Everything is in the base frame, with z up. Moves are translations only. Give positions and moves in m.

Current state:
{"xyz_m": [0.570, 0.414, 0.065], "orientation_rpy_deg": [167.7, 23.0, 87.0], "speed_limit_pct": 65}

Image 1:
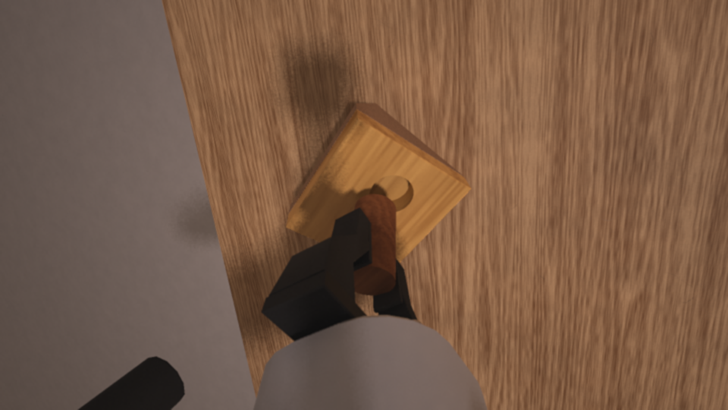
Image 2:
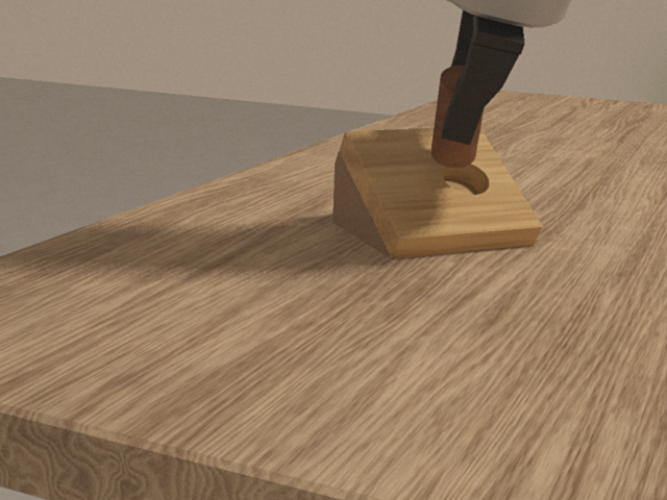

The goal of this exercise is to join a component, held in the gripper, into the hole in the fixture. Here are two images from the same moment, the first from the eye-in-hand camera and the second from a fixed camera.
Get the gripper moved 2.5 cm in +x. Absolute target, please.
[0.595, 0.414, 0.065]
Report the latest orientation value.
[167.7, 23.0, 87.0]
